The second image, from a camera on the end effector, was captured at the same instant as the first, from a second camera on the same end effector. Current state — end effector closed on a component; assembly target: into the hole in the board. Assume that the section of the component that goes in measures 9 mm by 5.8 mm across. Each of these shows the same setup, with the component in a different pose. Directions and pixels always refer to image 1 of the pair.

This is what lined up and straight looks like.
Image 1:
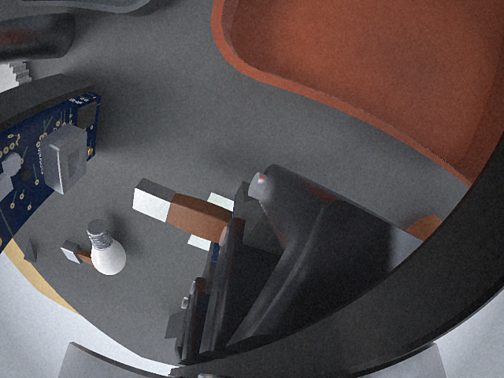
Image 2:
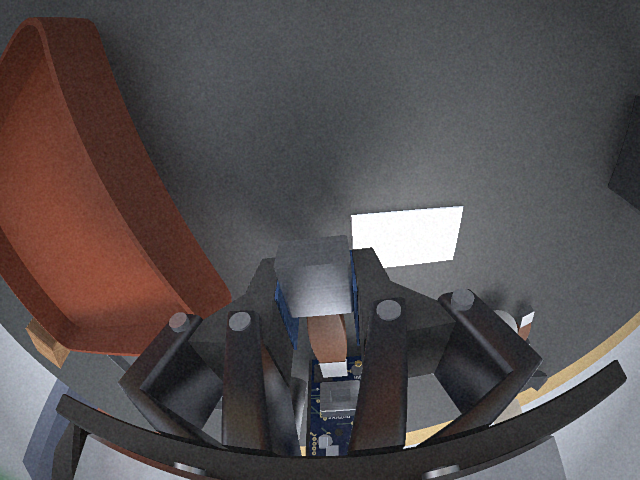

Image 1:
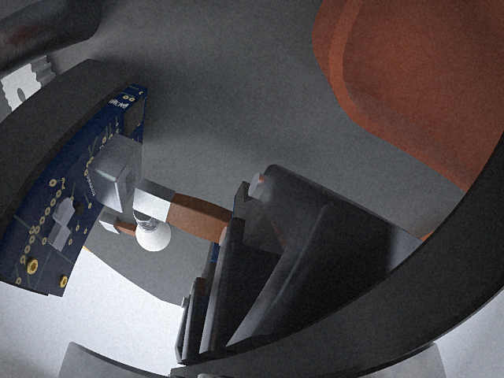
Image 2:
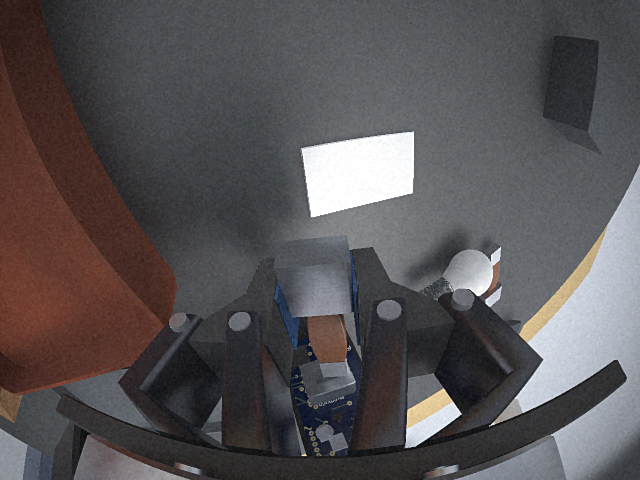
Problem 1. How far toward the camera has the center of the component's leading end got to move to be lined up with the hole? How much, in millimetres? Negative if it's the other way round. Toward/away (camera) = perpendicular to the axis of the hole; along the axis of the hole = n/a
2.5
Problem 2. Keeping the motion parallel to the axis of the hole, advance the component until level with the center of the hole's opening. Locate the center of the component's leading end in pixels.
(129, 189)

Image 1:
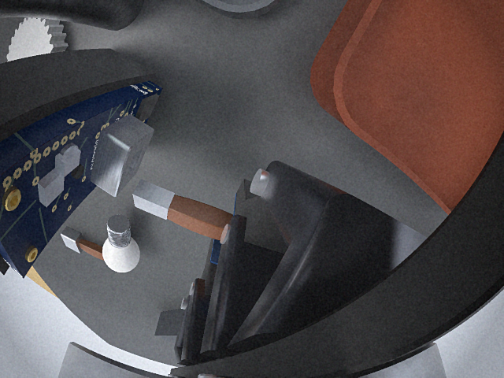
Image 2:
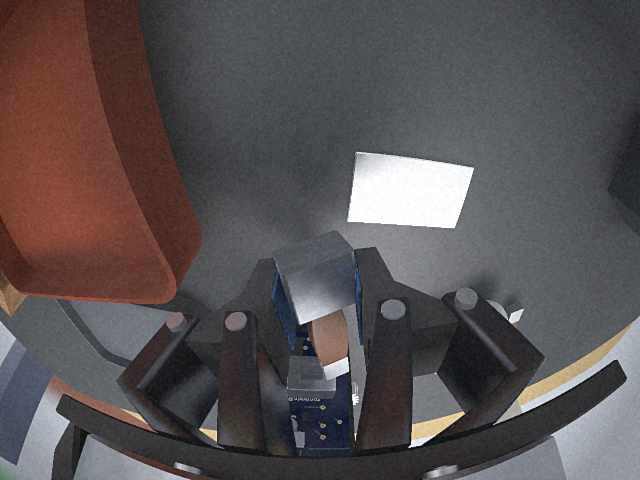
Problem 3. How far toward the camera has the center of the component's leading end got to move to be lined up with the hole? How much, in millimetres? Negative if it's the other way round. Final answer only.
5.2
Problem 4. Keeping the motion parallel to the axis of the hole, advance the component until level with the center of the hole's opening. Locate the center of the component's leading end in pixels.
(125, 185)

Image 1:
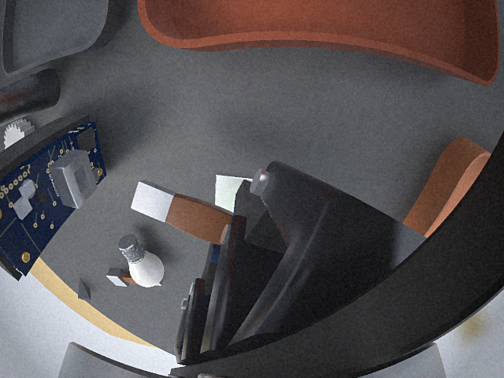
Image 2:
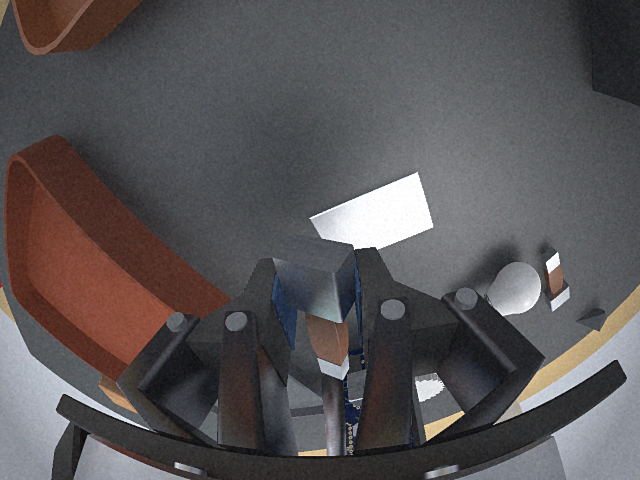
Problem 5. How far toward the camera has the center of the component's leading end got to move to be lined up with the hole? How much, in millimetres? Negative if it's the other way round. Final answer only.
-5.6
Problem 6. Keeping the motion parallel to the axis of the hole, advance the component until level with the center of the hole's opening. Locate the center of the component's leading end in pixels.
(72, 183)

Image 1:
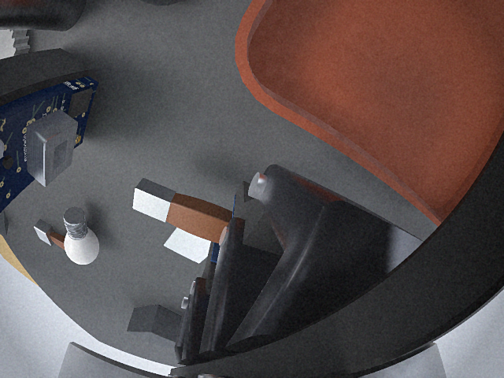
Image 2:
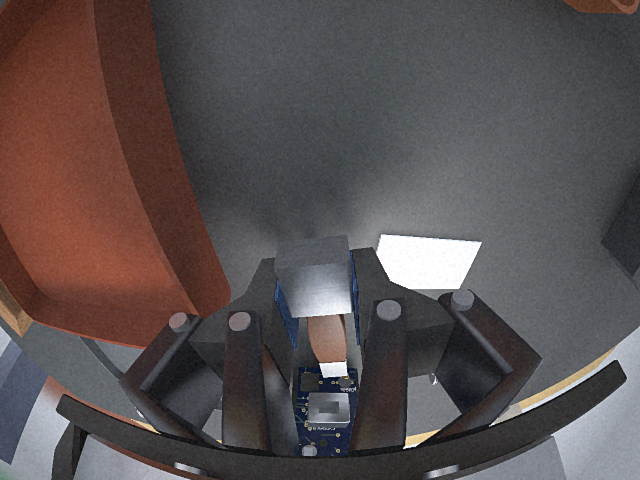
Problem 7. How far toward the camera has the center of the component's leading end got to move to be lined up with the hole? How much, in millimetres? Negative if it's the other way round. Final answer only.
3.3
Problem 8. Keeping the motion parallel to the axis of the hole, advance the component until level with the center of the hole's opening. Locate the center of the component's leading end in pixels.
(70, 147)
